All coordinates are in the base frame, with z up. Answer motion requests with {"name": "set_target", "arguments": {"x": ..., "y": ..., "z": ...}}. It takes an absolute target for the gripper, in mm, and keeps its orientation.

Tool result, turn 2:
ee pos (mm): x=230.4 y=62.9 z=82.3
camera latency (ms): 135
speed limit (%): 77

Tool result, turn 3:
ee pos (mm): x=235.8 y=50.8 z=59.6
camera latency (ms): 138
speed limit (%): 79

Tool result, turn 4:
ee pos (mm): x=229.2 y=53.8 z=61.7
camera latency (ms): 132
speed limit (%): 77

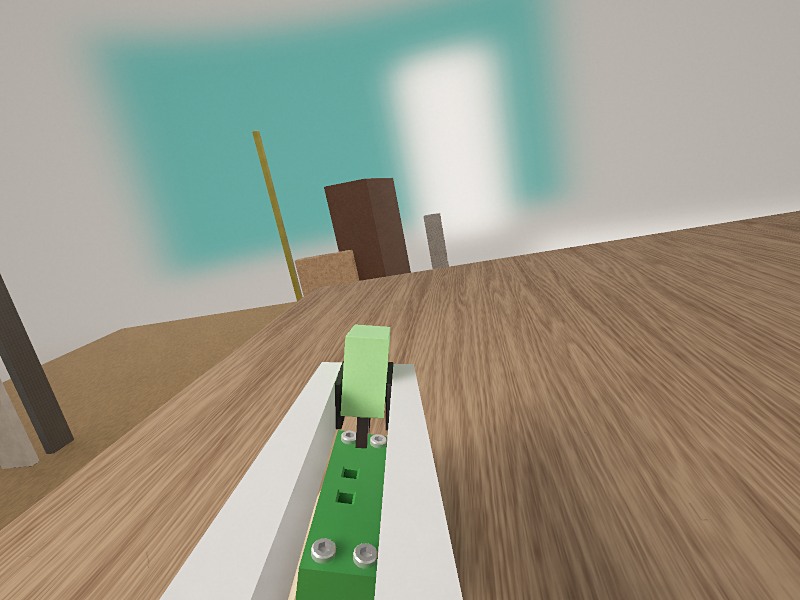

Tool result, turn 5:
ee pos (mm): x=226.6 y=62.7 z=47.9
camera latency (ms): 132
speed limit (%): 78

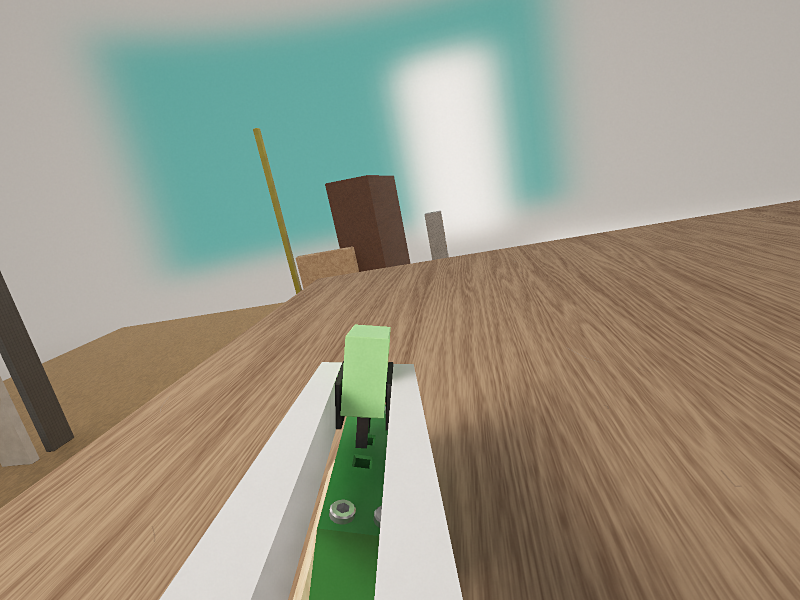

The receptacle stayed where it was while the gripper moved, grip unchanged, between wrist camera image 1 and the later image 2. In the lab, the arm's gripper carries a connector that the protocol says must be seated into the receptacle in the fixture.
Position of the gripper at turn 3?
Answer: x=235.8 y=50.8 z=59.6
